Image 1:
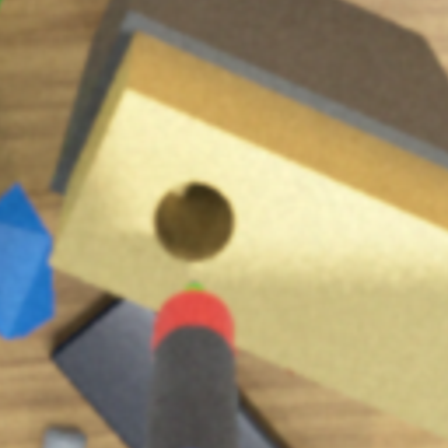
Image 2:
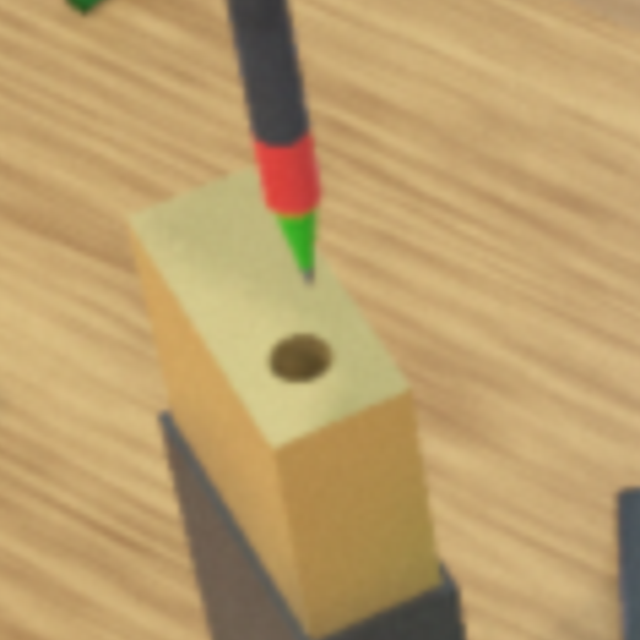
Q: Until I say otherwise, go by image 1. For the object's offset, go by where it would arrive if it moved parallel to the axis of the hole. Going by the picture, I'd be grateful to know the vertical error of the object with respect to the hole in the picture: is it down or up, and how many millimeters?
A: Down, 4.0 mm
